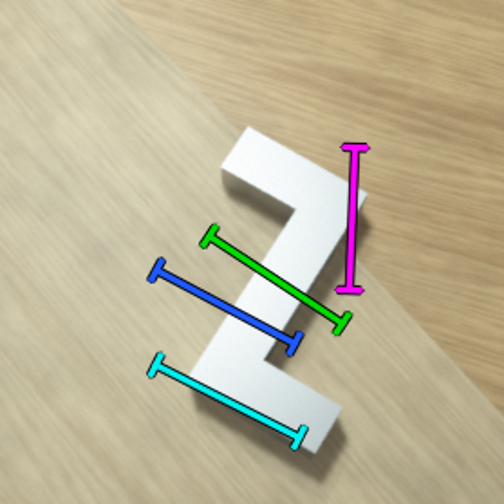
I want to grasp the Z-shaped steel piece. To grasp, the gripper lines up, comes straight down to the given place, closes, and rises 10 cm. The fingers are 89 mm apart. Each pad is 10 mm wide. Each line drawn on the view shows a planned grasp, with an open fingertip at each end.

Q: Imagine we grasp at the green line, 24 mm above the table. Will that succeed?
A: No.
